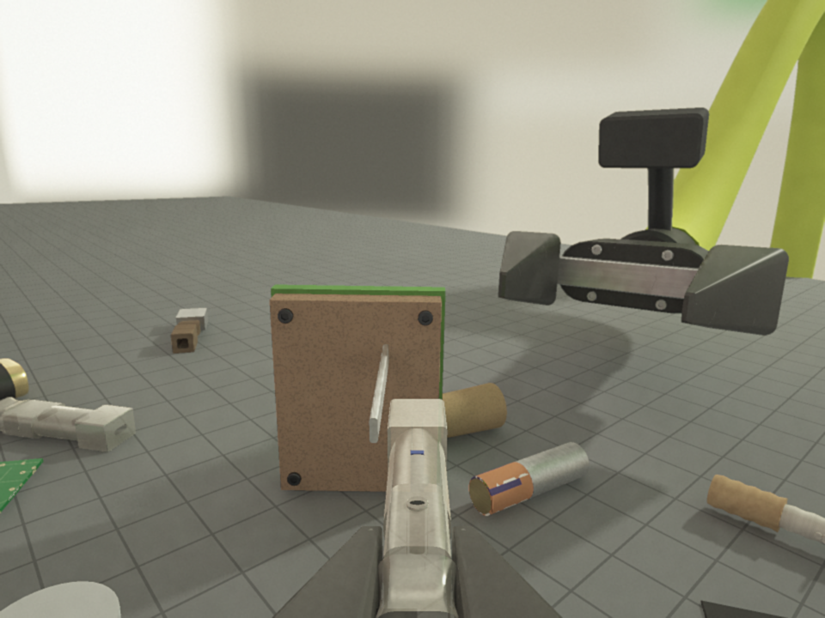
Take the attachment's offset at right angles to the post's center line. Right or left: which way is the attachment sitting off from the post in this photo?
right
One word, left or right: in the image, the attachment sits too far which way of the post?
right
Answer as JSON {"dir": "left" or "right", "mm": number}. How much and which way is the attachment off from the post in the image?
{"dir": "right", "mm": 11.0}
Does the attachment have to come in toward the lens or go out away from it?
out
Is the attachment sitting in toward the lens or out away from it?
in
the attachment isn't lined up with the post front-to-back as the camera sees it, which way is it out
forward, toward the camera
